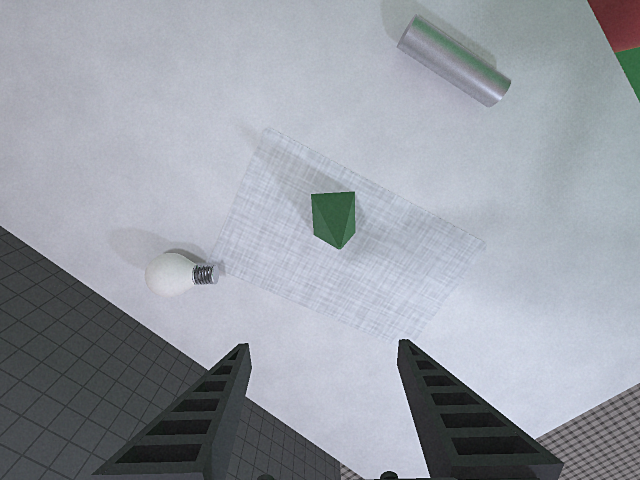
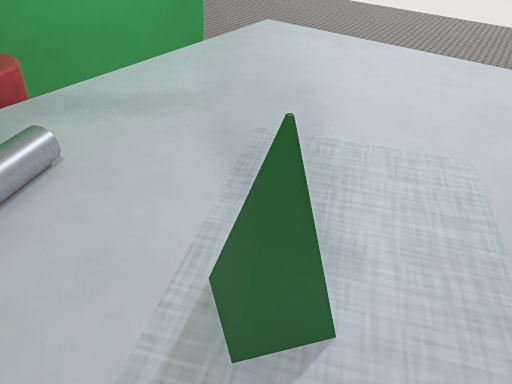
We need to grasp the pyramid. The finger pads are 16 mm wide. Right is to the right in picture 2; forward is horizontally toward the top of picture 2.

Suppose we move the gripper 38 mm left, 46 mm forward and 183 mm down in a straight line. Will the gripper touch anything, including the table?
No
